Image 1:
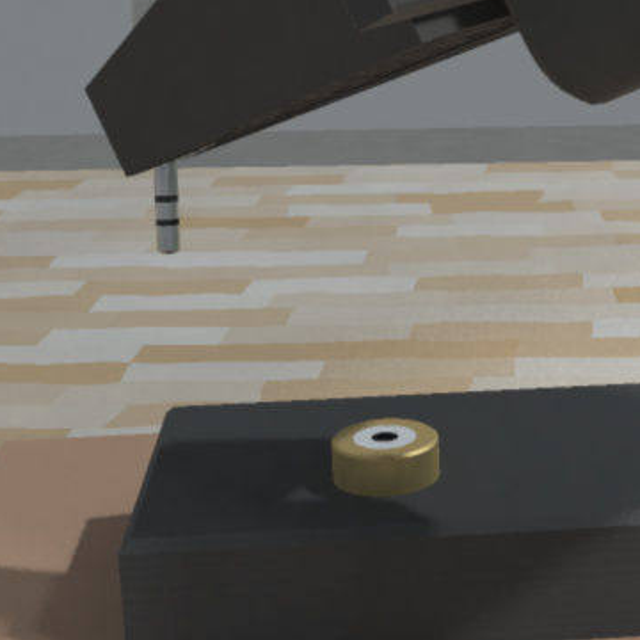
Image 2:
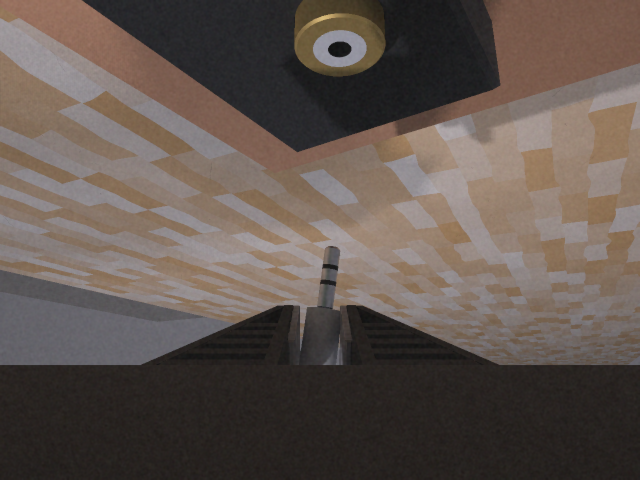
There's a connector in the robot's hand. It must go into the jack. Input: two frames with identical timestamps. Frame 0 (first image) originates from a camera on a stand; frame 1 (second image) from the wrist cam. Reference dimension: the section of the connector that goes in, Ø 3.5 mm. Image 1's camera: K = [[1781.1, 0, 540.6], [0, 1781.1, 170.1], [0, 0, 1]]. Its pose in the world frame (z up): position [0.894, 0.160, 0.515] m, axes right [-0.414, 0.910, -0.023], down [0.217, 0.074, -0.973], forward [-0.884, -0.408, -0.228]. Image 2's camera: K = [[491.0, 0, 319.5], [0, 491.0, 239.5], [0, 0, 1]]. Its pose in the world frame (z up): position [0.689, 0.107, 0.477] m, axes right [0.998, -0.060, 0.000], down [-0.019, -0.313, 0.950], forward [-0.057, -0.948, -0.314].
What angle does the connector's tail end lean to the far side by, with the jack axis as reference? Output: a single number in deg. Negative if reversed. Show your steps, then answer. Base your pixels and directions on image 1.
If it were straight, the connector would be seen about 75° from end-on
It's seen about 84° from end-on
Its tail end leans 84 - 75 = 9° to the far side, so its tip points to the near side
Answer: +9
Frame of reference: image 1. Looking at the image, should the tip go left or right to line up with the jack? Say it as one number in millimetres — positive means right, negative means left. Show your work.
Tip at (169, 253), jack at (384, 437)
Gap along the axis ≈ 22.8 mm
Pushed straight in, it lands at (179, 398)
Its miss has a component of 202.2 px left
Scale that way ≈ 6.9 px/mm
Offset = 202.2 / 6.9 = 29.3 mm
Answer: +29.3
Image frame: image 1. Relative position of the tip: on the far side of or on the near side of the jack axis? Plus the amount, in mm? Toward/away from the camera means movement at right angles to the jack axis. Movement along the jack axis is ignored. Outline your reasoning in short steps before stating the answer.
Image 1: tip at (169, 253), jack at (384, 437)
Image 2: tip at (332, 247), jack at (339, 49)
Let g be the gap along the axis, d the offset away from image 1's camera, and s the offset to the right in image 1
s ≈ -29.3 mm
In image 1 it looks 28.9 mm out along the axis: 0.93 g + 0.37 d + 0.02 s = 28.9
In image 2 it looks -2.2 mm across the axis (right is positive): -0.82 d - 0.57 s = -2.2
Solving: g = 22.5 mm, d = 23.0 mm
Answer: far side, 23.0 mm
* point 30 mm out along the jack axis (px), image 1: (375, 232)
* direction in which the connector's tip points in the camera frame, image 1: [0.03, 1.00, 0.07]
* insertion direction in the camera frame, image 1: [0.02, 0.97, 0.23]
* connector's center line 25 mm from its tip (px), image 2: (317, 361)
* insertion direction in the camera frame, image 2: [0.00, -0.95, 0.31]
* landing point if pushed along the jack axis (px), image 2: (332, 155)
